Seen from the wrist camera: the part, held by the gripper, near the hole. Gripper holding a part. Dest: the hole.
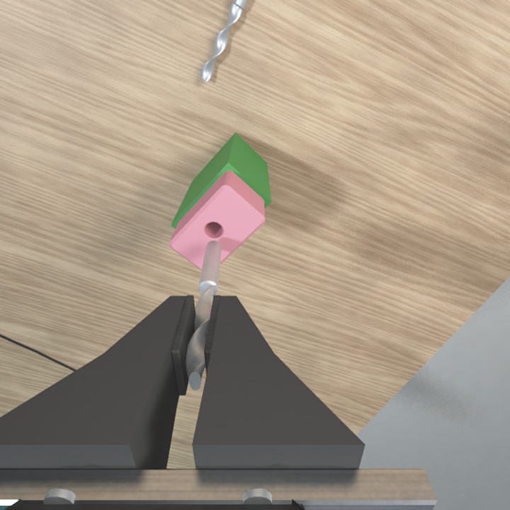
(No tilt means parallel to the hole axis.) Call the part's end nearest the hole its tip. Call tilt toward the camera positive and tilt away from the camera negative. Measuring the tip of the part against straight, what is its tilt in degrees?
-2°

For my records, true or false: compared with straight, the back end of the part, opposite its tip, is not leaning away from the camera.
True

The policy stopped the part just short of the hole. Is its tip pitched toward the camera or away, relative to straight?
Its tip is pitched away from the camera.

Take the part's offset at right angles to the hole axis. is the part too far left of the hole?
no

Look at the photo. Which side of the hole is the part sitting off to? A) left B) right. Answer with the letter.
B

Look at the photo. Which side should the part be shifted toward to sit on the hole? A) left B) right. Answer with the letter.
A

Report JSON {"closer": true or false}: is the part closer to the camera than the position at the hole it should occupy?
{"closer": false}

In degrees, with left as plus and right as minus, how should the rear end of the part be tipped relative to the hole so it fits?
+2°
